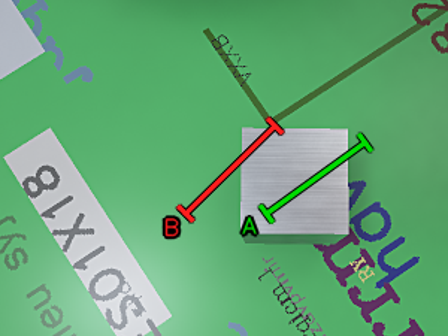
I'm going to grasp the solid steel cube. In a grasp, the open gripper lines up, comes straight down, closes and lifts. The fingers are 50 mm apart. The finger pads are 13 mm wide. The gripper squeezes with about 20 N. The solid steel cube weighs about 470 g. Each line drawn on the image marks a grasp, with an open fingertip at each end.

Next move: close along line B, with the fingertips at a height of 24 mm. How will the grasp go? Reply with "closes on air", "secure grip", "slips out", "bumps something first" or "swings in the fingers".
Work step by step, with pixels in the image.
Open fingertips: (185, 213) and (275, 125)
Way in: clear.
The fingers overlap it by 15 mm from their tips.
They meet a corner or a slope.
That's too steep for friction to hold.
Answer: slips out
